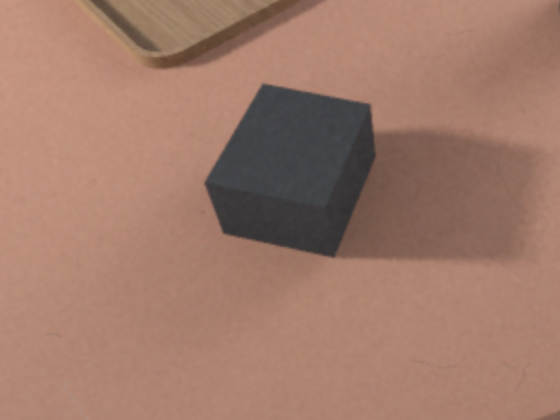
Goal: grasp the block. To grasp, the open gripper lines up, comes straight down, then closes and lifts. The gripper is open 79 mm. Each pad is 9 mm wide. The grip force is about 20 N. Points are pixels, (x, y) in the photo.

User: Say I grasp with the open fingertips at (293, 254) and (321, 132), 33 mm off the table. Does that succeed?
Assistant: No.
